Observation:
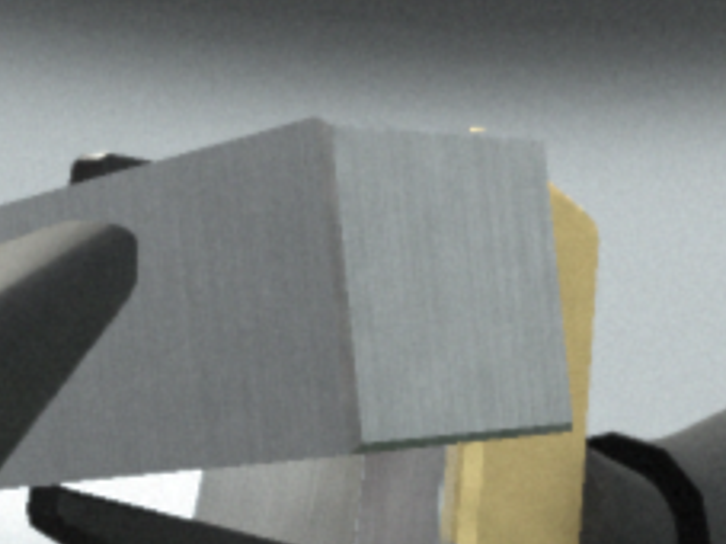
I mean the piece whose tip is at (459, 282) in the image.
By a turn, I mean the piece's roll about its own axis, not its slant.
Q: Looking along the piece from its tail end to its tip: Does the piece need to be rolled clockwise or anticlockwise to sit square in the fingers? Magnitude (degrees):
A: Anticlockwise, 14.2°

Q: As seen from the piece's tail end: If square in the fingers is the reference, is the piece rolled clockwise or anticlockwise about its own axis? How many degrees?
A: Clockwise, 14.2°
